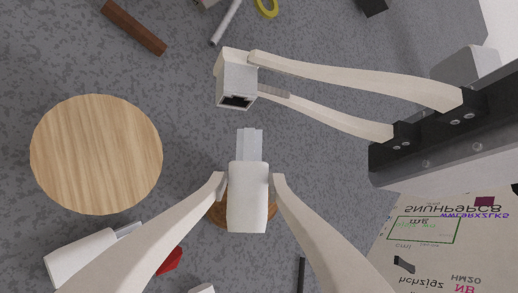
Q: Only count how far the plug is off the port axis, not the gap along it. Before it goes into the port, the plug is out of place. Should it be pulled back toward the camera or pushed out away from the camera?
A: Pulled back

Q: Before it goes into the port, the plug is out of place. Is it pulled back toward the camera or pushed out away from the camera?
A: Pushed out

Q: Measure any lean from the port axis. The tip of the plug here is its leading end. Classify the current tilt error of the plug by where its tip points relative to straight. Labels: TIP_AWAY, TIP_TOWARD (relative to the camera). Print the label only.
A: TIP_TOWARD

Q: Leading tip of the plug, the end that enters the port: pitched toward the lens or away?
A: Toward the lens

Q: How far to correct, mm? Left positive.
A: 7 mm

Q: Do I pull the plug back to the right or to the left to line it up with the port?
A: left
